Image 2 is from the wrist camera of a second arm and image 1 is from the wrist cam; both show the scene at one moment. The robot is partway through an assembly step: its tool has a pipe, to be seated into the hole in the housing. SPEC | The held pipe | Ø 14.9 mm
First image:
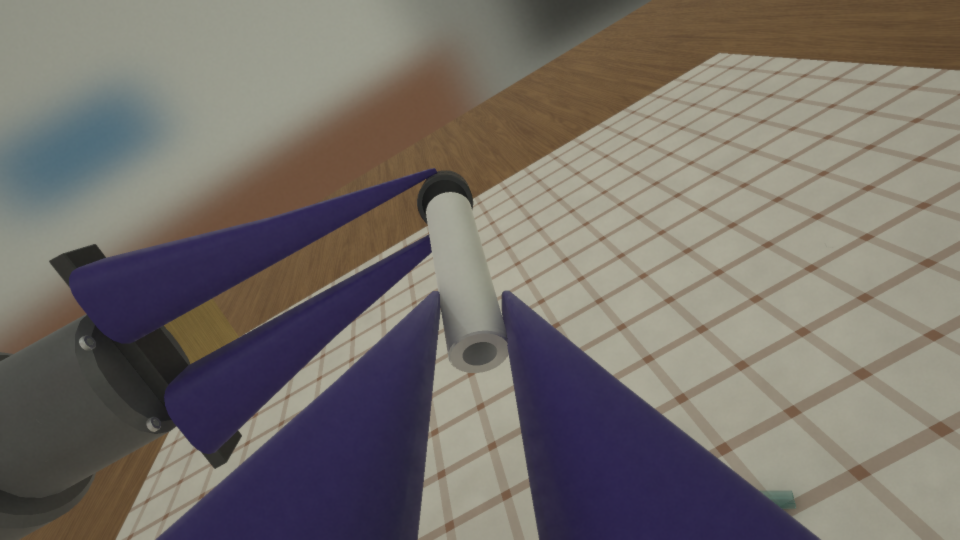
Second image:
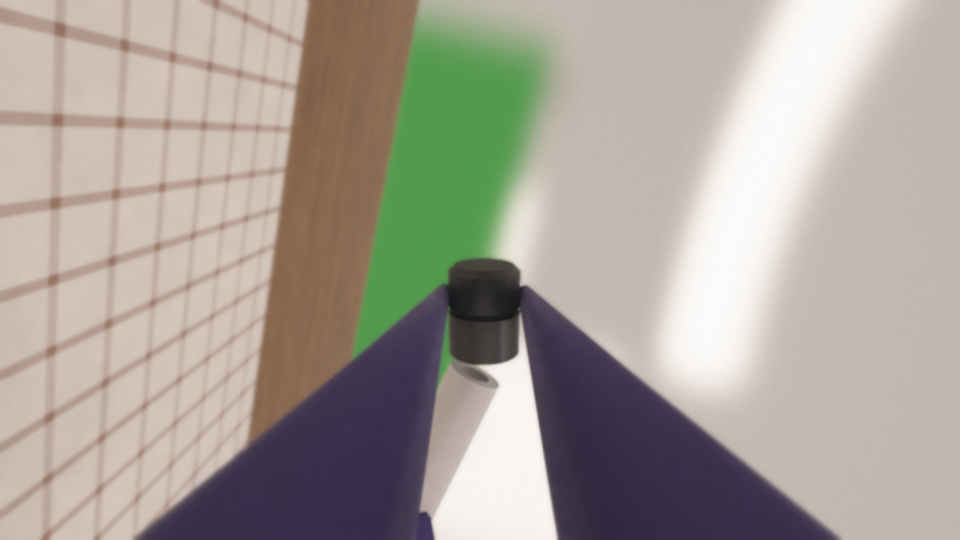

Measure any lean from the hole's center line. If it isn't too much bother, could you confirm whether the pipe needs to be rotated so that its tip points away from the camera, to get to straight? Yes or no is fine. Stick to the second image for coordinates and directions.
No

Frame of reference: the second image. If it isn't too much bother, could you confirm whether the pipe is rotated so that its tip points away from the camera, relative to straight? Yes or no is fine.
Yes

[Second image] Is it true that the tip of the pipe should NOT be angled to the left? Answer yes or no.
no

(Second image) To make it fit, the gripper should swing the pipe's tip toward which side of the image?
Left

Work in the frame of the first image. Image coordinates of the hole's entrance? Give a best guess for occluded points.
x=445, y=203

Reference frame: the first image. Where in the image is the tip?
x=448, y=211

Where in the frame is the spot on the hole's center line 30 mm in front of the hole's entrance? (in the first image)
x=444, y=216

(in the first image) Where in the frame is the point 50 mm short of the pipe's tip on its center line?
x=472, y=321

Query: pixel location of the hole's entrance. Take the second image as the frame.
x=484, y=351

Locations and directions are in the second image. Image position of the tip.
x=475, y=373

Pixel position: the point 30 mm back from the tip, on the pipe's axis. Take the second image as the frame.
x=429, y=467

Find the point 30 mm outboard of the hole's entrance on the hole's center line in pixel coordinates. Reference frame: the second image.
x=483, y=450

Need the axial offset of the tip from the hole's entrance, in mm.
7 mm

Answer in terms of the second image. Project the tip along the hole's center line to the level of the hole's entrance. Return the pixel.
x=475, y=351

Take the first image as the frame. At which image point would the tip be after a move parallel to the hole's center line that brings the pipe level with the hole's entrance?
x=448, y=209

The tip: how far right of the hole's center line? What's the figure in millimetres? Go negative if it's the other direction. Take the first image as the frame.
1

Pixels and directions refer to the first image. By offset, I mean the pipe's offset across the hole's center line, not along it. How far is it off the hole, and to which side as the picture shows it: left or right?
1 mm to the right
